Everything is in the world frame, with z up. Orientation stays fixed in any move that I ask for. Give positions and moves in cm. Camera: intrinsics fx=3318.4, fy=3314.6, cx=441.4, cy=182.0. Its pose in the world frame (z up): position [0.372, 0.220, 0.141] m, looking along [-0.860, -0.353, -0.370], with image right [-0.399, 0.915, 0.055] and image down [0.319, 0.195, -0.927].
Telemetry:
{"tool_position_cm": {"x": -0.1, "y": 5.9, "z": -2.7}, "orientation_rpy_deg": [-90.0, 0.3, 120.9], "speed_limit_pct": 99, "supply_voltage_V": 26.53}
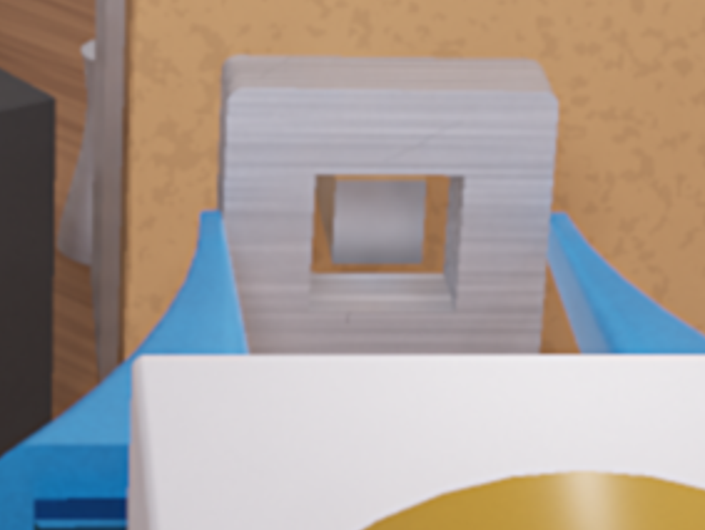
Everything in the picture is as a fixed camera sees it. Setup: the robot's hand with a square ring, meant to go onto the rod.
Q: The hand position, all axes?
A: {"x": -0.1, "y": 5.9, "z": -2.7}
